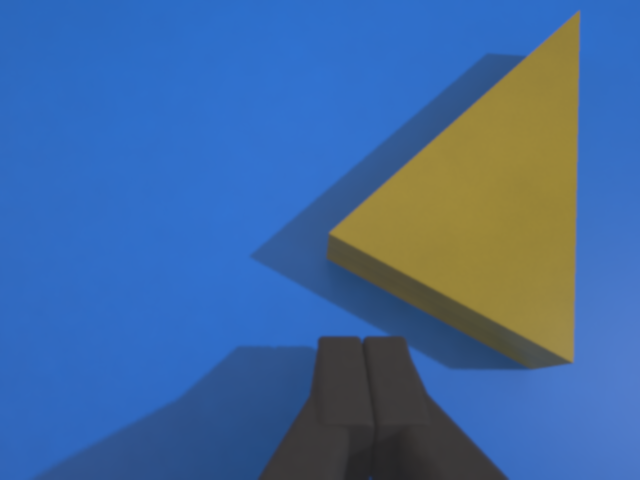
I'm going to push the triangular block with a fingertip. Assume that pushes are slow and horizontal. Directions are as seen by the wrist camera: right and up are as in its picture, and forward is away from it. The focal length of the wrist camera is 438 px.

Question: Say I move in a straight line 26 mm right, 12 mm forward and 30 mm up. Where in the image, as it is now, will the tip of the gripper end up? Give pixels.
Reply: (448, 245)

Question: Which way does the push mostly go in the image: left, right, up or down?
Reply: up

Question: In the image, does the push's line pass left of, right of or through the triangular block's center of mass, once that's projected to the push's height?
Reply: Through it

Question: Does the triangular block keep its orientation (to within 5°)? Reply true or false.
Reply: true

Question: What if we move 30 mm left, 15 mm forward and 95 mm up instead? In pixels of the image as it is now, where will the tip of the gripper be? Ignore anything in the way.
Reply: (250, 15)

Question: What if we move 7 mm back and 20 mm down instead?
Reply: (362, 459)

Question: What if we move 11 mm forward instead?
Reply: (356, 353)

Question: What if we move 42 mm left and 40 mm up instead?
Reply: (192, 205)

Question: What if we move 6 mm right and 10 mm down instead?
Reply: (383, 406)
